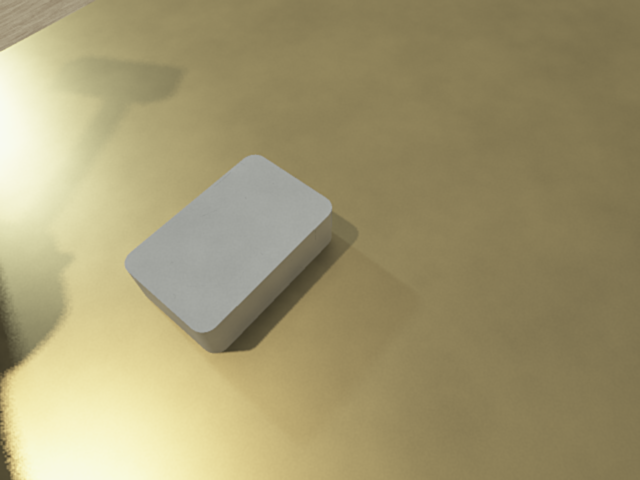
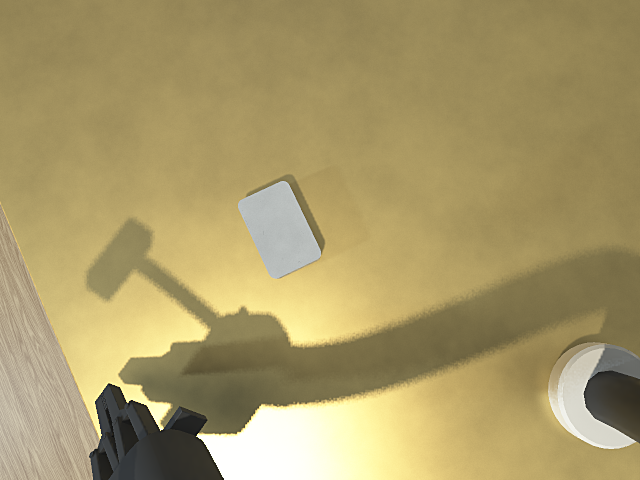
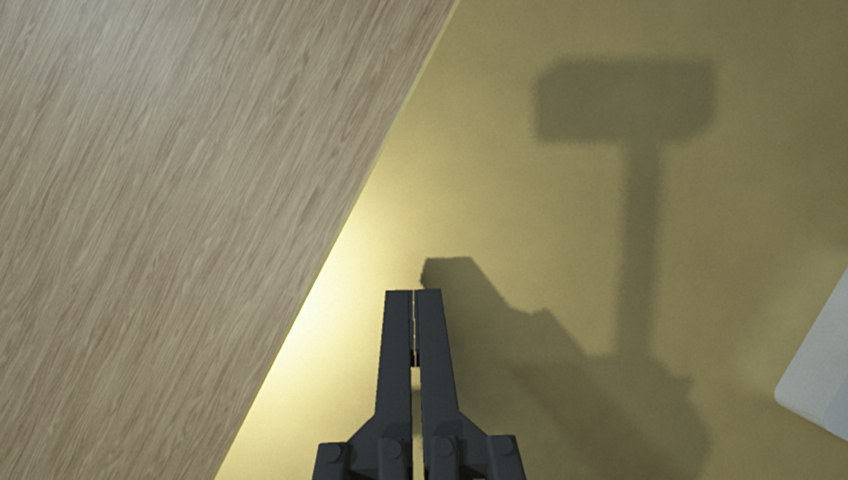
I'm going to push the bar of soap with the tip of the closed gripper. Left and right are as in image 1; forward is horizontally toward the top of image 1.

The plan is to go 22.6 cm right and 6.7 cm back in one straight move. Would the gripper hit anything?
No
